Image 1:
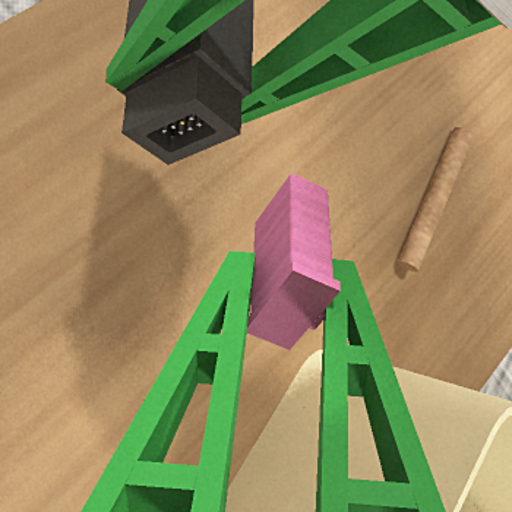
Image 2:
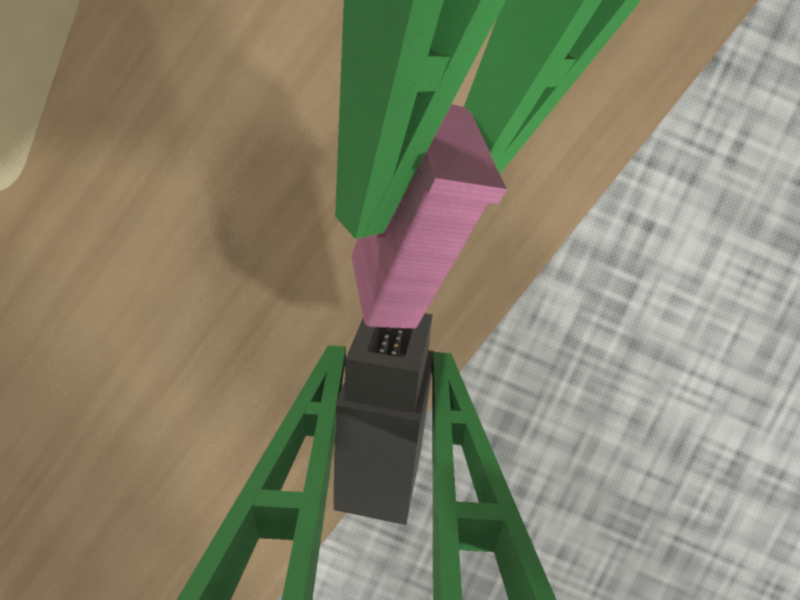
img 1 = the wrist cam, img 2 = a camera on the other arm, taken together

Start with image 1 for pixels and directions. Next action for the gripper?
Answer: Tilt the grasped plug's tail end 21° away from the camera, pivoting on its tip. Turn it 25° clockwise, as seen from its tail end. Shift the grasped plug 21.2 mm left and 20.2 mm away from the camera. Then guide it straight in.
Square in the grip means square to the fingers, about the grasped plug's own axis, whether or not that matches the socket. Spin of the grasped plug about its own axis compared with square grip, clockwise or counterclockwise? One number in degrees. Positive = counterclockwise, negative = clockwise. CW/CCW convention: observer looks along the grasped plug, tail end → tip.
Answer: -27
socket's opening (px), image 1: [181, 133]
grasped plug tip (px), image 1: [290, 207]
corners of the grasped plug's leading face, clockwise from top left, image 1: [291, 171], [329, 189], [290, 240], [253, 223]
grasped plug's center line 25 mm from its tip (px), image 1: [291, 311]
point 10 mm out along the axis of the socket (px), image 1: [178, 173]
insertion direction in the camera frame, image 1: [-0.01, -0.84, 0.55]
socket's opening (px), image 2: [391, 335]
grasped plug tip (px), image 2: [382, 290]
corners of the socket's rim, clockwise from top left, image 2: [380, 314], [415, 320], [405, 358], [365, 351]
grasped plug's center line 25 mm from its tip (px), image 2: [453, 139]
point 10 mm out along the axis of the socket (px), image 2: [395, 295]
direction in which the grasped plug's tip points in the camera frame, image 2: [-0.32, 0.63, 0.70]
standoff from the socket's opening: 29.3 mm
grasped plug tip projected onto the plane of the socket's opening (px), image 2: [372, 439]
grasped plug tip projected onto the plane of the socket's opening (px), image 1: [289, 76]
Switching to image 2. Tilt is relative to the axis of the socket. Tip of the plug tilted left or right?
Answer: Left
